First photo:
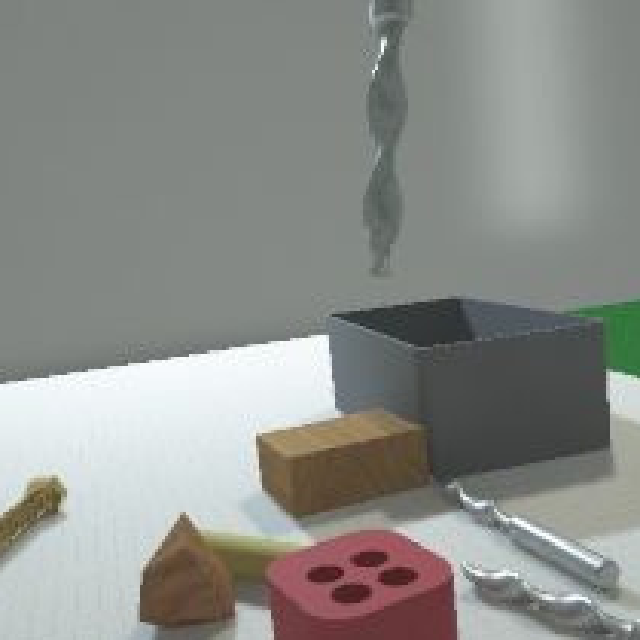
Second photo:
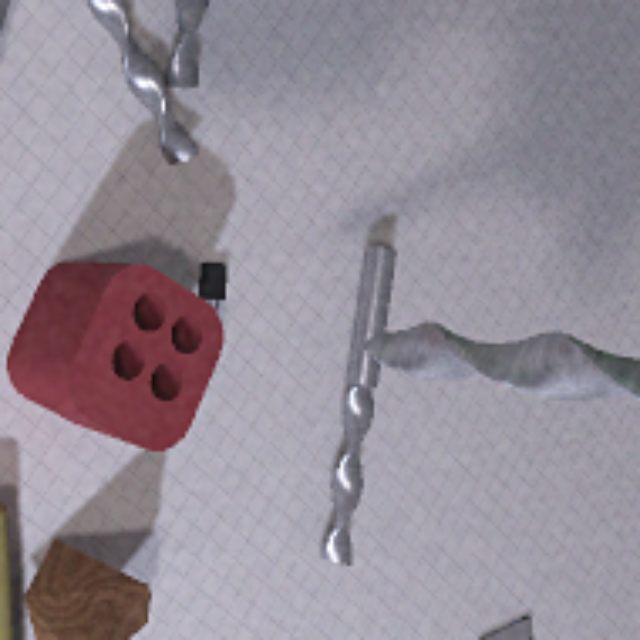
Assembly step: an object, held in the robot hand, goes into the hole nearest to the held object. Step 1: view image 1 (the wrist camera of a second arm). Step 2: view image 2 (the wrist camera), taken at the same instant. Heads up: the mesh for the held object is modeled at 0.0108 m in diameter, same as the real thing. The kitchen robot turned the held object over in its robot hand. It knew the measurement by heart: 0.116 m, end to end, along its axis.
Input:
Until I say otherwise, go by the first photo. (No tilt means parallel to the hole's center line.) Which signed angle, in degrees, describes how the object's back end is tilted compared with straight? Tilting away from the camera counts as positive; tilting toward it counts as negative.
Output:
+9°

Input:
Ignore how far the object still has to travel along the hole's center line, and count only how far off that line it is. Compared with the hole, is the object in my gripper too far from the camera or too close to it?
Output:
It's too far from the camera.

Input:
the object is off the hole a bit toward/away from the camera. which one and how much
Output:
away, 3.7 mm

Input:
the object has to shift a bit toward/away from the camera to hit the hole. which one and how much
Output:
toward, 3.7 mm

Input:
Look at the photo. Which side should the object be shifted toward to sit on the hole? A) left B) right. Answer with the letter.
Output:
A

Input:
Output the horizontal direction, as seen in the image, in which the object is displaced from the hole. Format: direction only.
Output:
right

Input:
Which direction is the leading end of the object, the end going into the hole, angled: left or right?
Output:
left

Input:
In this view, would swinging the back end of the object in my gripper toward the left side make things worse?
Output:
No

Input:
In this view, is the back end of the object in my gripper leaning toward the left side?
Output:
No
